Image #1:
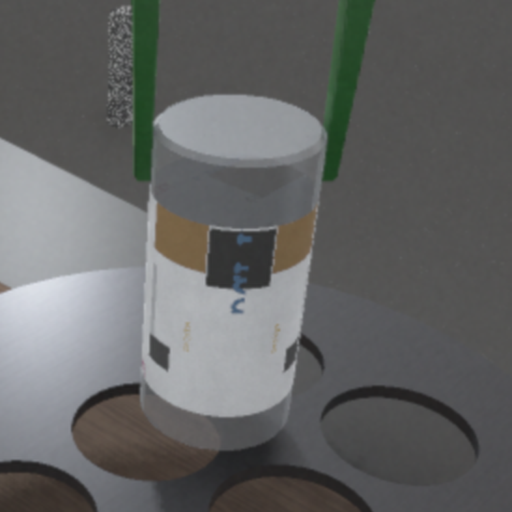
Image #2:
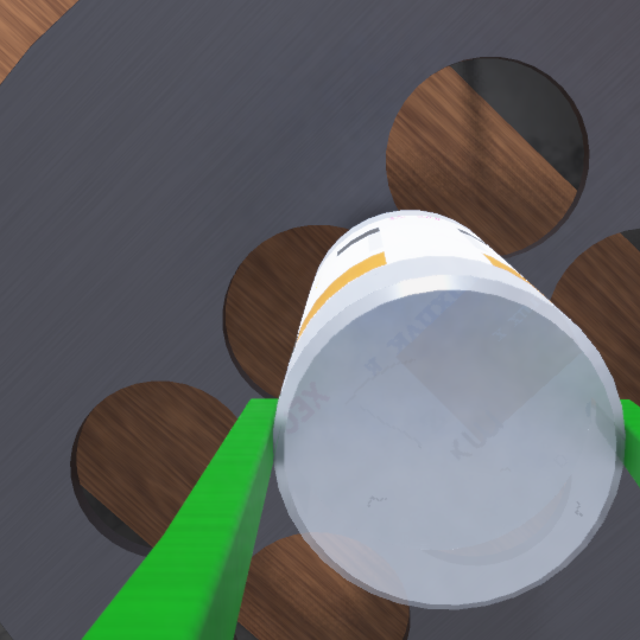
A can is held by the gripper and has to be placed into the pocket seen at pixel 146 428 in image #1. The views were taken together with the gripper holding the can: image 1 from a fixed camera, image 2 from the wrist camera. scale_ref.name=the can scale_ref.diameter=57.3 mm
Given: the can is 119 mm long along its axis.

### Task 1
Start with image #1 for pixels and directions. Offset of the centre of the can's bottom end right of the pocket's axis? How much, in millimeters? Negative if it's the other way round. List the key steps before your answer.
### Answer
Leading end at (213, 405), pocket at (146, 428)
Gap along the axis ≈ 7.3 mm
Pushed straight in, it lands at (212, 419)
Its miss has a component of 64.9 px right
Scale that way ≈ 2.57 px/mm
Offset = 64.9 / 2.57 = 25.3 mm
Answer: 25.3
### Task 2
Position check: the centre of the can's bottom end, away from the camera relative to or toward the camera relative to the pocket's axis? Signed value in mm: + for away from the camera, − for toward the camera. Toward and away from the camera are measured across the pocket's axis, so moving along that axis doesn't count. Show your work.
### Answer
Image #1: leading end at (213, 405), pocket at (146, 428)
Image #2: leading end at (408, 307), pocket at (319, 321)
Let g be the gap along the axis, d the offset away from image #1's camera, and s the offset to the right in image #1
s ≈ 25.2 mm
In image #1 it looks 11.0 mm out along the axis: 0.76 g + 0.64 d - 0.03 s = 11.0
In image #2 it looks -9.2 mm out along the axis: 0.22 g - 0.97 d - 0.07 s = -9.2
Solving: g = 7.6 mm, d = 9.4 mm
Answer: 9.4
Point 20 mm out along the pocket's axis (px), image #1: (148, 388)
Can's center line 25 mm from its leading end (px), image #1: (218, 353)
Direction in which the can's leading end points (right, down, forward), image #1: [0.01, 0.86, 0.51]
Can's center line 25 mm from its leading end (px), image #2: (413, 326)
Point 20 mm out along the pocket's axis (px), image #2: (316, 336)
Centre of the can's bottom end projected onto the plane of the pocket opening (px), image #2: (406, 302)
